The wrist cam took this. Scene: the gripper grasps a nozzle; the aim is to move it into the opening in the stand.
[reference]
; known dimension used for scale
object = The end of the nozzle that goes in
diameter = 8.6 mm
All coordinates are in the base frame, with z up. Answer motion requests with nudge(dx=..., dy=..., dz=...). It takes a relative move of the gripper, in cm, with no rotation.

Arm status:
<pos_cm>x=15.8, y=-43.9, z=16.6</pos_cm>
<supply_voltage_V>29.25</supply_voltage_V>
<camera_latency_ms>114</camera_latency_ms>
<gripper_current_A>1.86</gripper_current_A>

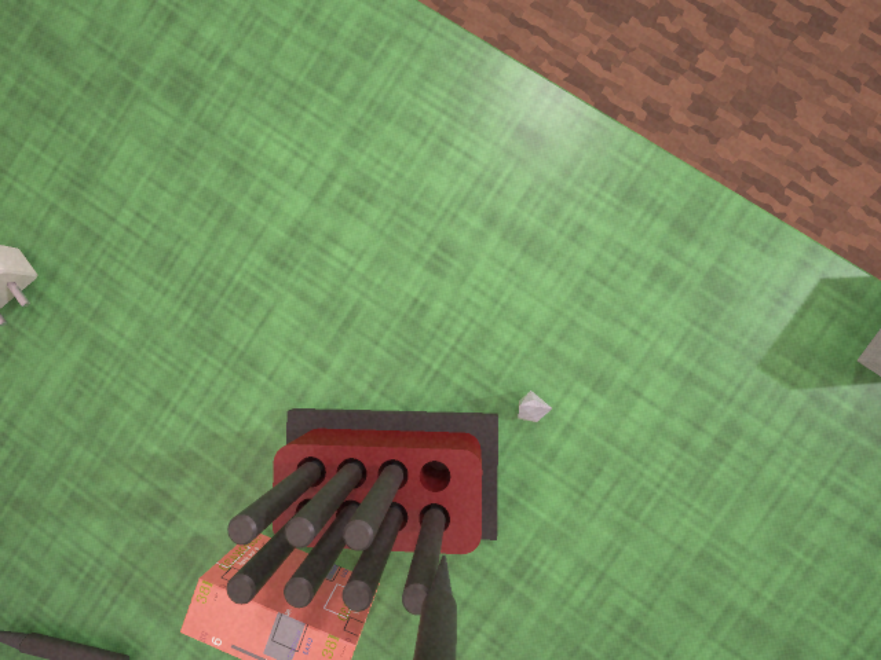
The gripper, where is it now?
x=15.8, y=-43.9, z=16.6
